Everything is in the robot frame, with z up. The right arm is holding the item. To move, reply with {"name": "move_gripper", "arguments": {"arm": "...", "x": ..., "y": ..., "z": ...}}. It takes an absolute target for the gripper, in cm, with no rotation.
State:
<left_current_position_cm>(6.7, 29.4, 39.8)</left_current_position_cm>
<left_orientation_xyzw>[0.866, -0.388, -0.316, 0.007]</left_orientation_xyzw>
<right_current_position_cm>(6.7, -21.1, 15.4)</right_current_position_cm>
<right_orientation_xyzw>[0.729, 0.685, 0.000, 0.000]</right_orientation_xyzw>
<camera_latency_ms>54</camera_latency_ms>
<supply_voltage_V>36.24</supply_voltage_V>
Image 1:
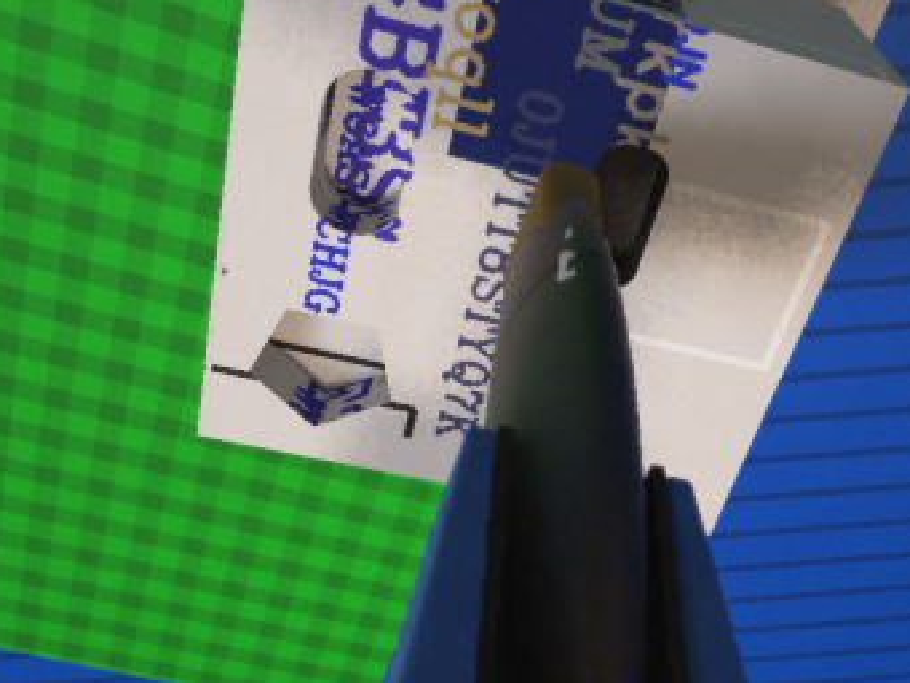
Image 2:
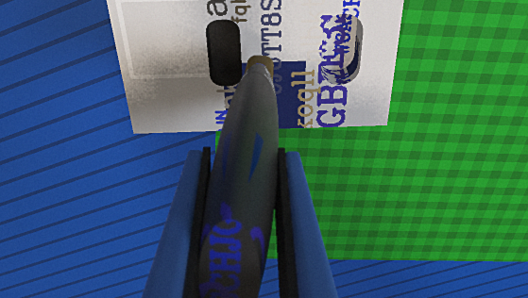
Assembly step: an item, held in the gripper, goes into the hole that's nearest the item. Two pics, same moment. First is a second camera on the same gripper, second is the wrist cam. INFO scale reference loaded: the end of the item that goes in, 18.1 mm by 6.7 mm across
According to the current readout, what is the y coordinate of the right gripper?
-21.1

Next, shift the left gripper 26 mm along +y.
{"name": "move_gripper", "arguments": {"arm": "left", "x": 6.7, "y": 32.0, "z": 39.8}}
